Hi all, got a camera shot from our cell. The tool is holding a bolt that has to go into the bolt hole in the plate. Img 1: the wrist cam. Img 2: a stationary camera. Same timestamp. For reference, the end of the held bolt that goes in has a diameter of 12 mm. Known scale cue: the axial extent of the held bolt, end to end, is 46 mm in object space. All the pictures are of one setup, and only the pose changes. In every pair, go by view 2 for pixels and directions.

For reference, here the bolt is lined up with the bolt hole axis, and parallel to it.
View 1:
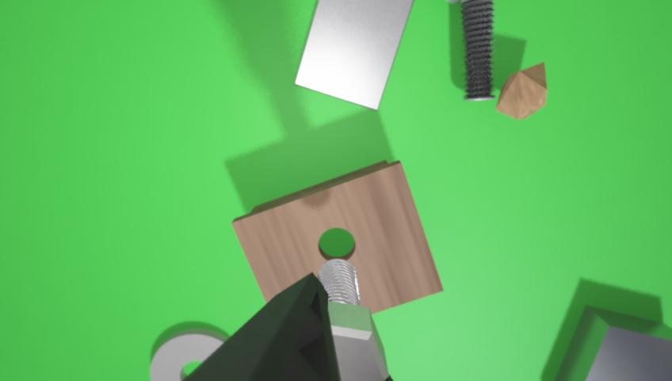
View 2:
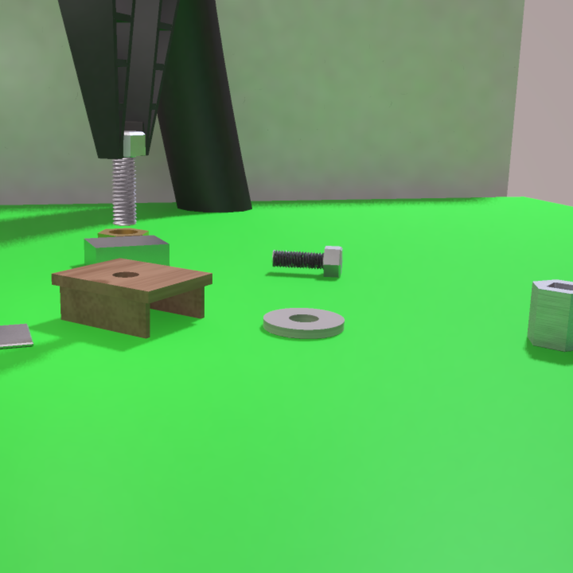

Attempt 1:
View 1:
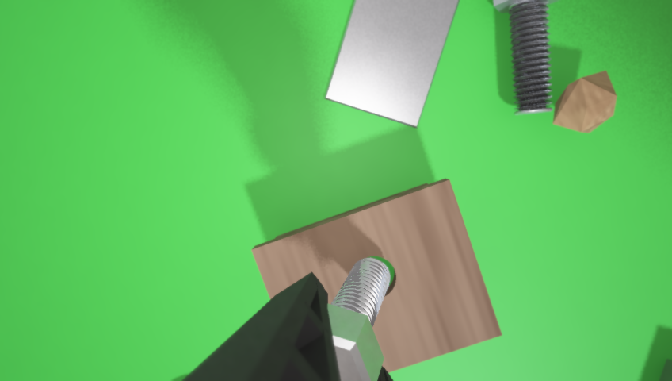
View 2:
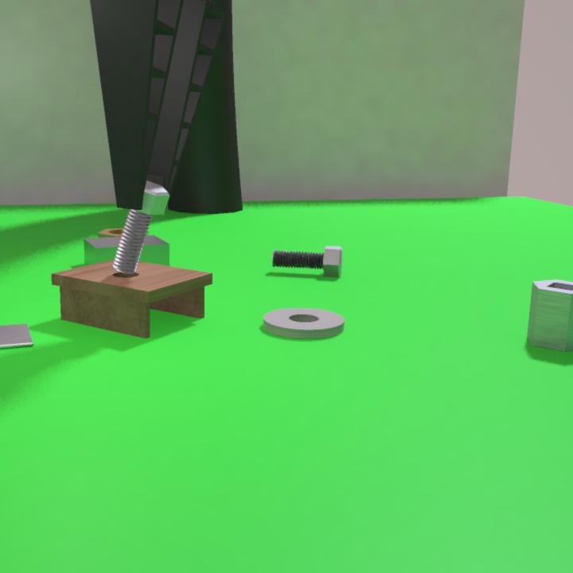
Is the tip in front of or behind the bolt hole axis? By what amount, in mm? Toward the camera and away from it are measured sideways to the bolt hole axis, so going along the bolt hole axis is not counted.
in front, 1.7 mm
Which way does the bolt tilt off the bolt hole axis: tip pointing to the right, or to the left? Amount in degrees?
left, 17°
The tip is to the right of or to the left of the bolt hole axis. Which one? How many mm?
left, 1.1 mm
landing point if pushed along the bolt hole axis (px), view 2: (123, 275)

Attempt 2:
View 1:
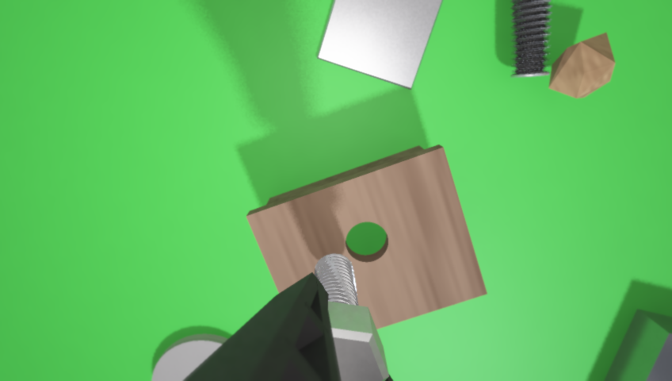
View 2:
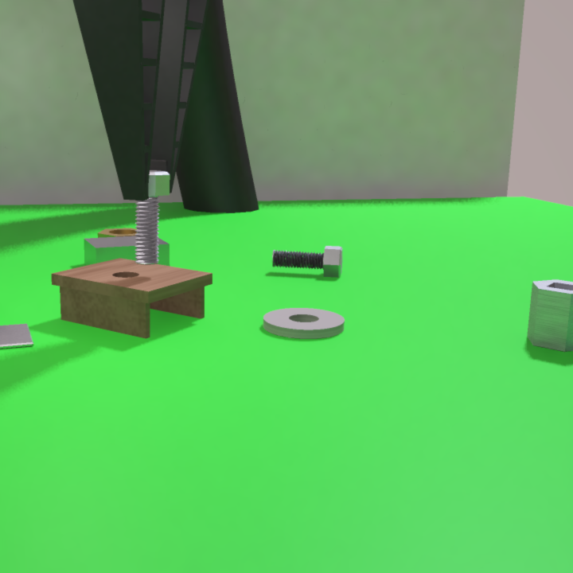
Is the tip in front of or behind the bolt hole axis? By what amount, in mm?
in front, 6.0 mm
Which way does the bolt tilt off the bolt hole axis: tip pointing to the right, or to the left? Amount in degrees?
left, 1°
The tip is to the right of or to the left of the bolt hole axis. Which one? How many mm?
right, 10.5 mm
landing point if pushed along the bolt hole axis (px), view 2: (146, 277)

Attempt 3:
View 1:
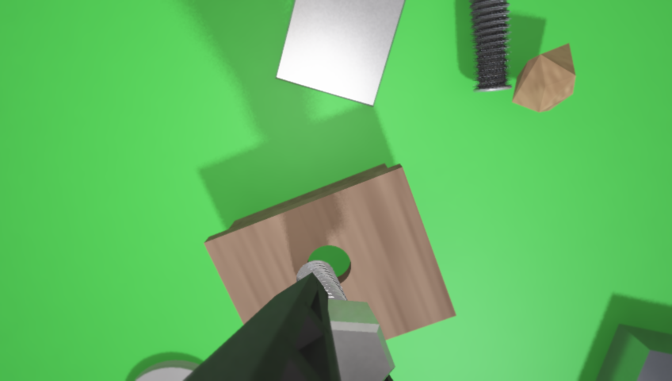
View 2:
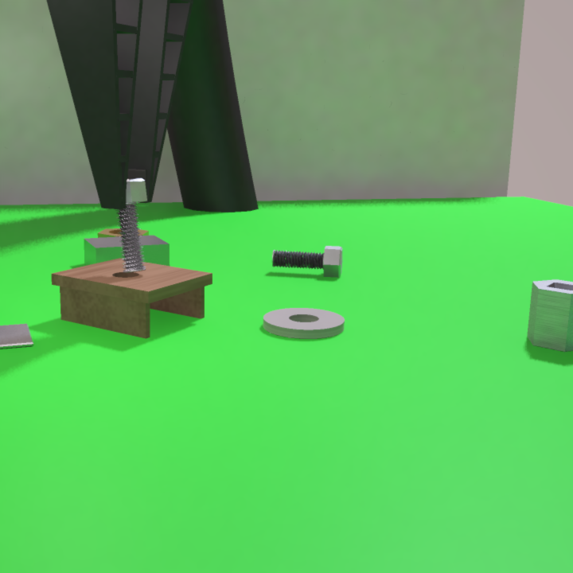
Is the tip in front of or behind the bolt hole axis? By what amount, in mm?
in front, 2.4 mm
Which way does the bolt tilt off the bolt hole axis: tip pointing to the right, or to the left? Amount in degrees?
right, 6°
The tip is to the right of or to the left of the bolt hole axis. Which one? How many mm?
right, 4.4 mm
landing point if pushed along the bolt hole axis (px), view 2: (134, 275)

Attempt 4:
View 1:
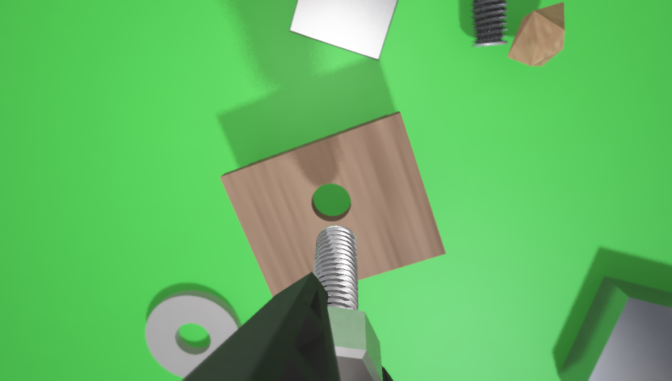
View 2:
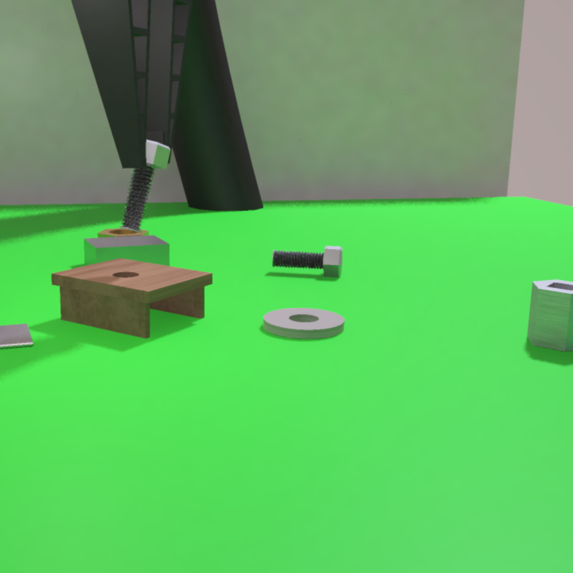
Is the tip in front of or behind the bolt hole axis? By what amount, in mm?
behind, 4.8 mm
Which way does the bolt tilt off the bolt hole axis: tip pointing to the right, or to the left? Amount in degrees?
left, 14°
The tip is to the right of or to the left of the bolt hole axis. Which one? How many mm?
right, 2.6 mm
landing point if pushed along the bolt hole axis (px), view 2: (130, 272)
